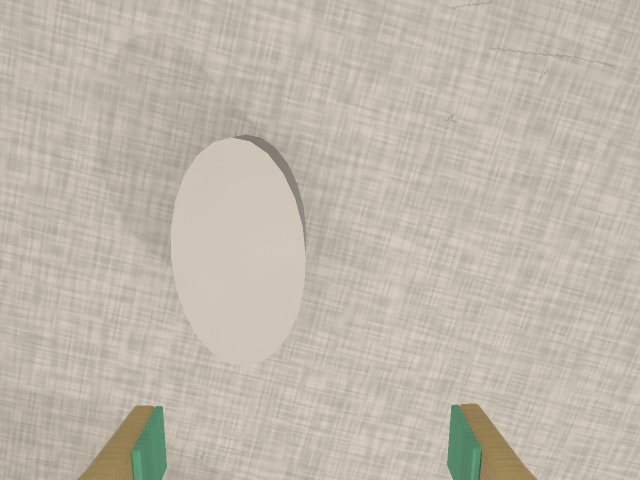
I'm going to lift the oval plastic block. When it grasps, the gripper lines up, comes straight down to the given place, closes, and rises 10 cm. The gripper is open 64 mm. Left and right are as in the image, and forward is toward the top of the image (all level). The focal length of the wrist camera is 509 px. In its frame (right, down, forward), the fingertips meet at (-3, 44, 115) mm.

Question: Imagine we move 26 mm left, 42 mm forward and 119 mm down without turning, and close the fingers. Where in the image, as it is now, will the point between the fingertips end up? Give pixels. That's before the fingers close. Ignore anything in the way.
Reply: (247, 184)

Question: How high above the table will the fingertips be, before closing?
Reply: 18 mm

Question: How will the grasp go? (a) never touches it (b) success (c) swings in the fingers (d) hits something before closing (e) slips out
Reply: b

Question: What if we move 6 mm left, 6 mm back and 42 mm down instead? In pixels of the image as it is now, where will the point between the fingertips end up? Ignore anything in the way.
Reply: (287, 373)

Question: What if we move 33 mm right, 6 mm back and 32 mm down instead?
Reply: (421, 387)

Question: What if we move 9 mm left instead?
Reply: (267, 437)
